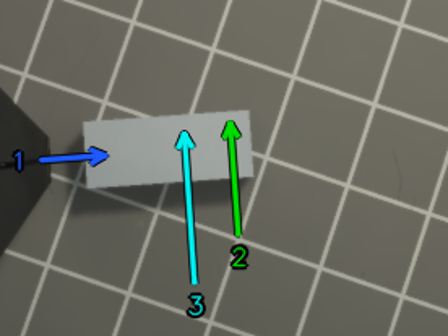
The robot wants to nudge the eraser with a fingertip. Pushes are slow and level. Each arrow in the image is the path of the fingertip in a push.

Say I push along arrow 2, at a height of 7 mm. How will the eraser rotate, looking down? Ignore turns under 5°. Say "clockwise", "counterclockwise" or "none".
counterclockwise
